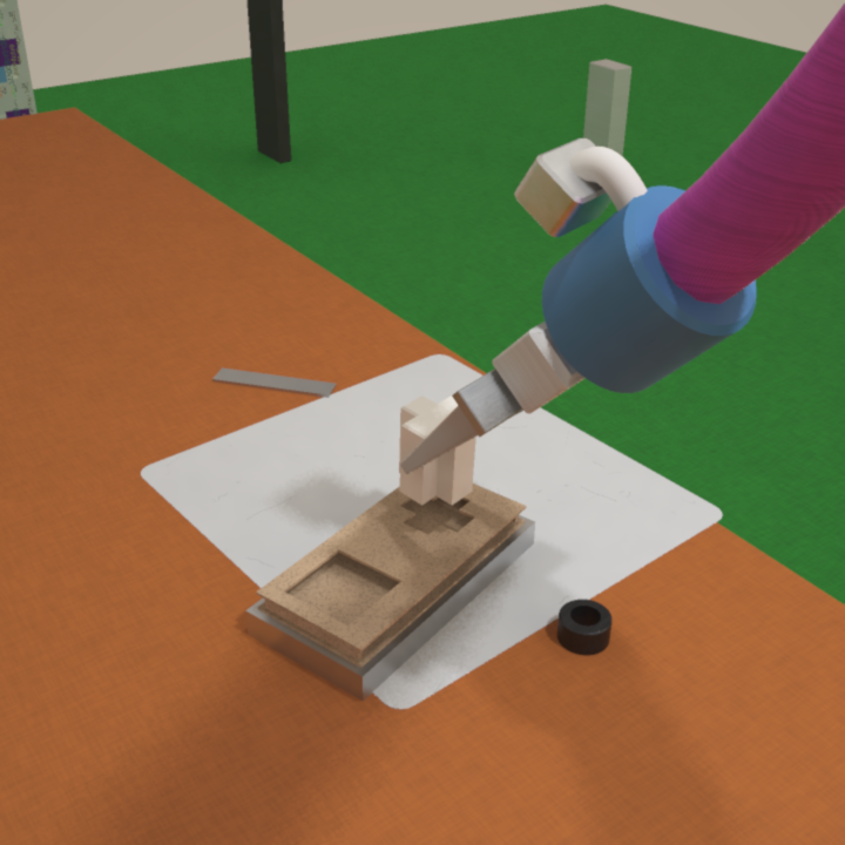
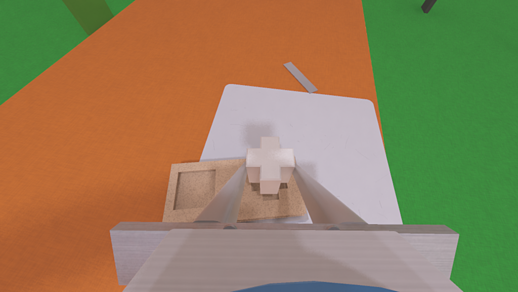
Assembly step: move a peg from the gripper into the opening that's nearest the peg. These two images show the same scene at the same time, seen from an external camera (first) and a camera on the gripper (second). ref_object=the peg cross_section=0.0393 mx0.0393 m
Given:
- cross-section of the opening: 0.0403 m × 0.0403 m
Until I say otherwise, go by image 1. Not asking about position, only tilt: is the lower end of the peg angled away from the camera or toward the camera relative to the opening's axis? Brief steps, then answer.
Lower end at [435, 483]
30 mm back along its center line: [437, 440]
If it were straight, that would be at [435, 437]
The difference has a component of 2.2 px toward the camera
At about 1.0 px/mm, that's 2.2 / 1.0 = 2.2 mm
Its top leans asin(2.2 / 30) = 4° that way, so its lower end points away from the camera
=> Away
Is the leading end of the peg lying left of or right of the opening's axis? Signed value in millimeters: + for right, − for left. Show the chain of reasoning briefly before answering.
Lower end at [435, 483], opening at [437, 511]
Gap along the axis ≈ 19.5 mm
Pushed straight in, it lands at [434, 512]
Its miss has a component of 2.5 px left
Scale that way ≈ 1.78 px/mm
Offset = 2.5 / 1.78 = 1.4 mm
=> -1.4
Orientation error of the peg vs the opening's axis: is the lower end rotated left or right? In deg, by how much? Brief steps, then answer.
Lower end at [435, 483]
30 mm back along its center line: [437, 440]
If it were straight, that would be at [435, 437]
The difference has a component of 1.4 px right
At about 1.86 px/mm, that's 1.4 / 1.86 = 0.8 mm
Its top leans asin(0.8 / 30) = 2° that way, so its lower end points left
=> Left, 2 degrees
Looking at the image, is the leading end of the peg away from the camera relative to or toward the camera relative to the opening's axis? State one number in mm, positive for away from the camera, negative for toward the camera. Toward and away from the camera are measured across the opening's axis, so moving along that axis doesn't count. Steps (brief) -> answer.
Image 1: lower end at [435, 483], opening at [437, 511]
Image 2: lower end at [268, 175], opening at [268, 182]
Let g be the gap along the axis, d the offset away from image 1's camera, and s the offset to the right in image 1
s ≈ -1.4 mm
In image 1 it looks 15.2 mm out along the axis: 0.81 g + 0.59 d = 15.2
In image 2 it looks -1.8 mm across the axis (right is positive): 0.6 d + 0.8 s = -1.8
Solving: g = 19.6 mm, d = -1.1 mm
=> -1.1
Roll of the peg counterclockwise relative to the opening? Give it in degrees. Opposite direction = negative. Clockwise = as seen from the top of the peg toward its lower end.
-6
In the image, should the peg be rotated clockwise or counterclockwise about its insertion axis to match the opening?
counterclockwise
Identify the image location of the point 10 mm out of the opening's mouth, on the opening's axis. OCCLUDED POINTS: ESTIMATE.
[437, 496]
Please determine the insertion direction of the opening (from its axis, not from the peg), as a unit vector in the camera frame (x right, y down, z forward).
[-0.01, 0.85, 0.52]
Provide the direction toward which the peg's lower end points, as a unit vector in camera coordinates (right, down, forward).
[-0.03, 0.81, 0.58]
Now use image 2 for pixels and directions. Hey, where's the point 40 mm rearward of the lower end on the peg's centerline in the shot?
[269, 159]
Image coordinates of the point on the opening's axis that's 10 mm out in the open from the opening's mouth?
[269, 178]
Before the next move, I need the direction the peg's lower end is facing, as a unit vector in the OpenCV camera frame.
[0.02, 0.46, 0.89]
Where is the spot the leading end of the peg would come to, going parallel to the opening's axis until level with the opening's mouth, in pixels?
[267, 181]
